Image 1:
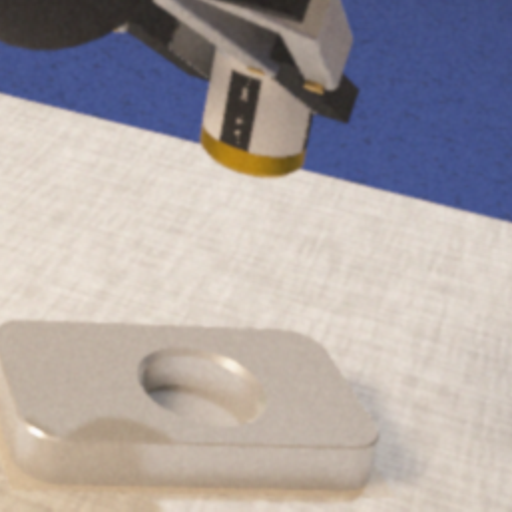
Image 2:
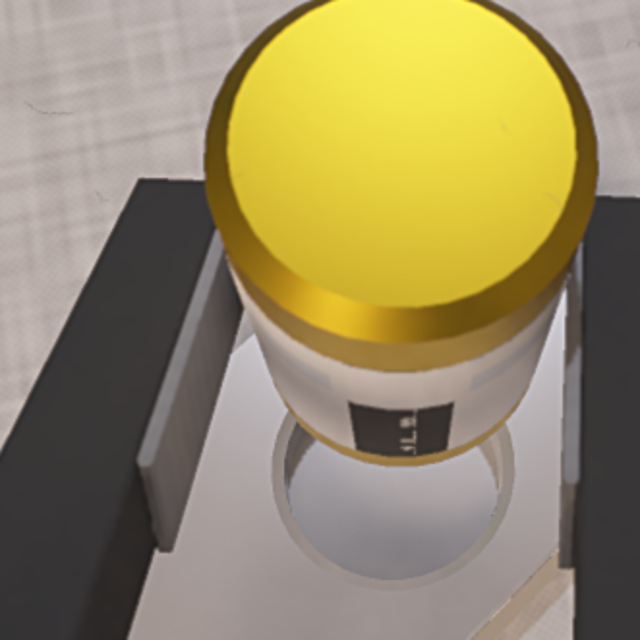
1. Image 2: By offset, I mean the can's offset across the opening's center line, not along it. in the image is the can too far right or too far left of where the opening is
too far right

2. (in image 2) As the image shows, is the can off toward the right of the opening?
Yes

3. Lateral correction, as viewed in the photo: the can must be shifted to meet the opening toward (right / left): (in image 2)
Left
